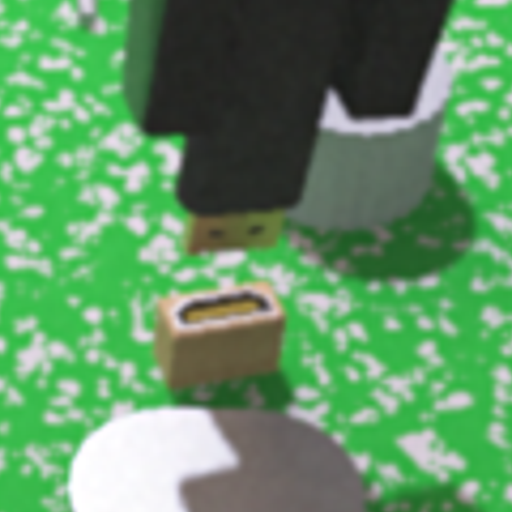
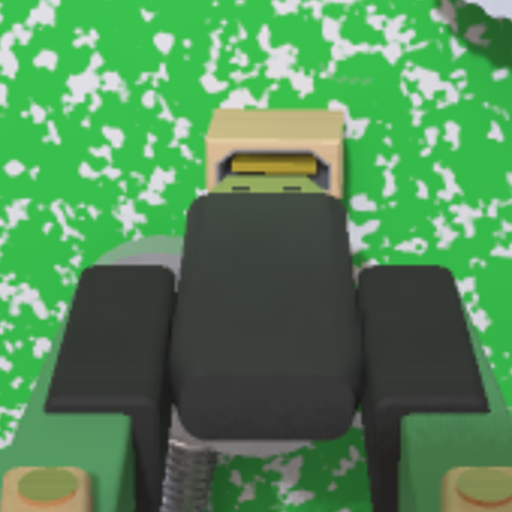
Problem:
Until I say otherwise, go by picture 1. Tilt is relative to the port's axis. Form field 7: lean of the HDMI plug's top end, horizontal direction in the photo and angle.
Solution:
Right, 4°
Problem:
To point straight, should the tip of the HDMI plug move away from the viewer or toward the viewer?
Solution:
away
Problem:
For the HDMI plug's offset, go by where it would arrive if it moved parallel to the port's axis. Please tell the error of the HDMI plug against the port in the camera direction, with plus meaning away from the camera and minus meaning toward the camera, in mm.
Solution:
+2 mm
